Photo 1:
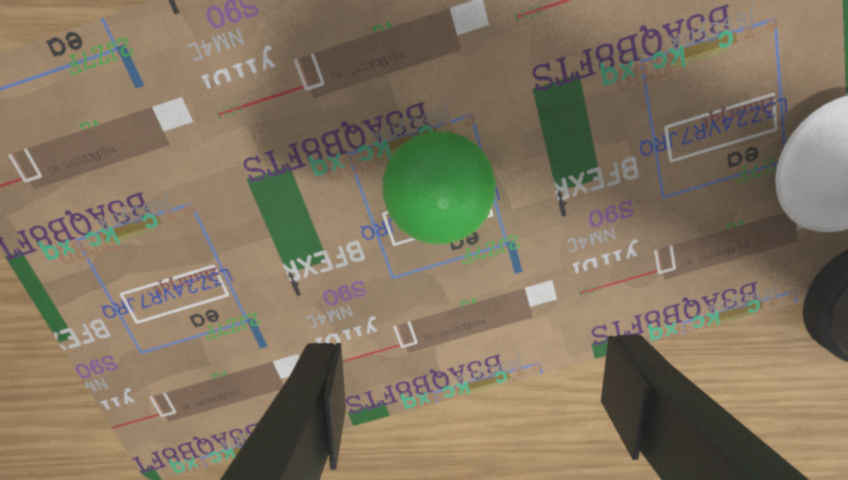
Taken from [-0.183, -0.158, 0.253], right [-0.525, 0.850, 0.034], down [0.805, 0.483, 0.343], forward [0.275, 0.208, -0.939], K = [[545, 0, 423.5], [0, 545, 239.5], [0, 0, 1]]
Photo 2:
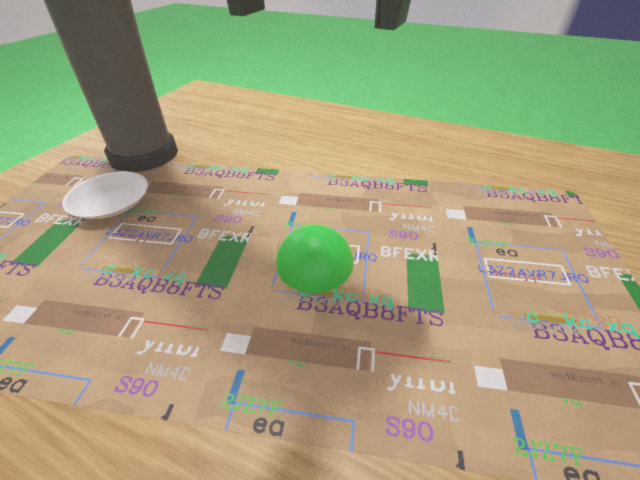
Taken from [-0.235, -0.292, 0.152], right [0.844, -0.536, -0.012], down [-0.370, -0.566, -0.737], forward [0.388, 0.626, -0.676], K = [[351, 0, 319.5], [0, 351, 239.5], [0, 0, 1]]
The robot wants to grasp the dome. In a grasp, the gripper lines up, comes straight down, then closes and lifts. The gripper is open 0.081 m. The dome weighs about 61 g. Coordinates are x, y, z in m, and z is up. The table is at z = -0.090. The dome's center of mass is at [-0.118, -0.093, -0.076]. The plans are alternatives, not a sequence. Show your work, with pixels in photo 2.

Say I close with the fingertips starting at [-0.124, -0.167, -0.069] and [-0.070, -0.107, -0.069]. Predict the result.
Open fingertips: [357, 305] and [365, 236]
Their height above the table: 0.021 m
Way in: clear.
Between the pads: nothing. They close 0.003 m to the side of it.
Answer: The fingers miss it, and close on air.

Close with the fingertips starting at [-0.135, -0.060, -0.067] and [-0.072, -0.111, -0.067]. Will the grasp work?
Open fingertips: [280, 231] and [366, 238]
Their height above the table: 0.023 m
Way in: clear.
The fingers overlap it by 0.014 m from their tips.
They meet a corner or a slope.
That's too steep for friction to hold.
Answer: No
